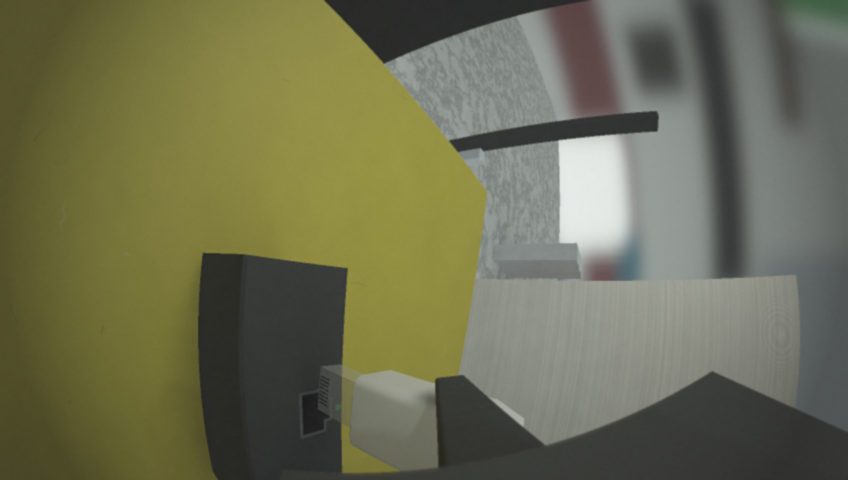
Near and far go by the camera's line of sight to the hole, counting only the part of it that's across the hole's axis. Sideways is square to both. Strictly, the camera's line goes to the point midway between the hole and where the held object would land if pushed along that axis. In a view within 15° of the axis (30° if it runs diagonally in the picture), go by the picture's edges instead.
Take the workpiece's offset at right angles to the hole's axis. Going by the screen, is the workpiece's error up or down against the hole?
The error is up on the screen.
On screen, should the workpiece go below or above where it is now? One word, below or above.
below
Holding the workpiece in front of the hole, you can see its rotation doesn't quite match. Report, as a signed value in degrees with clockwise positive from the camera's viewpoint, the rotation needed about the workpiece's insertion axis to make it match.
-3 degrees
